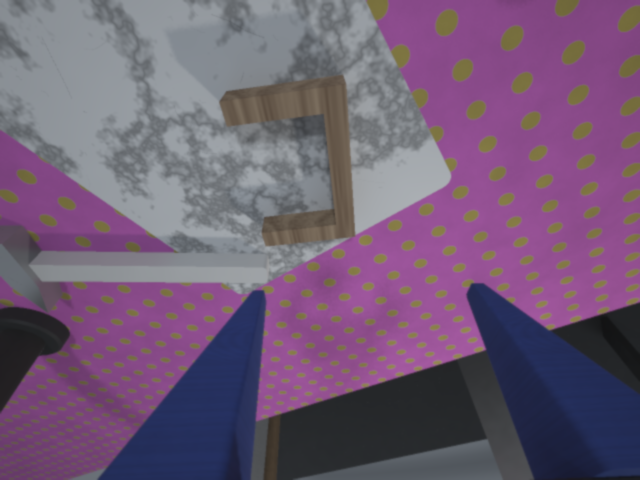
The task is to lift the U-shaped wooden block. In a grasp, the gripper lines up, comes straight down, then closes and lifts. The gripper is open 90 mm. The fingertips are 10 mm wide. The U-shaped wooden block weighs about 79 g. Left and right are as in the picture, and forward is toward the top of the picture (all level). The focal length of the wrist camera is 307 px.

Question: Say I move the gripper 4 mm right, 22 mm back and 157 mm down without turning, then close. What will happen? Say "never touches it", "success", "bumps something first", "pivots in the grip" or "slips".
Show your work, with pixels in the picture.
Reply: Open fingertips: [292, 168] and [395, 165]
Their height above the table: 11 mm
Way in: clear.
The fingers overlap it by 15 mm from their tips.
Width at the pads: 18 mm
Once gripped, the pads press on it about 5° from head-on.
Weight: about 79 g
Center of mass: [313, 171], 23 mm horizontally from the middle of where it's gripped
The pads can hold that.
Answer: success

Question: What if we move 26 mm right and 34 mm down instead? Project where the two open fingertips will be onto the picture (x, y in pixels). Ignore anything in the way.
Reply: [321, 243] and [492, 238]

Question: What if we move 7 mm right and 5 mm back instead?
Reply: [282, 302] and [480, 295]

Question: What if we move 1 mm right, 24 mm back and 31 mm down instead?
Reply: [278, 279] and [435, 273]

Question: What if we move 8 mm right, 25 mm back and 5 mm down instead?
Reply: [287, 318] and [463, 312]
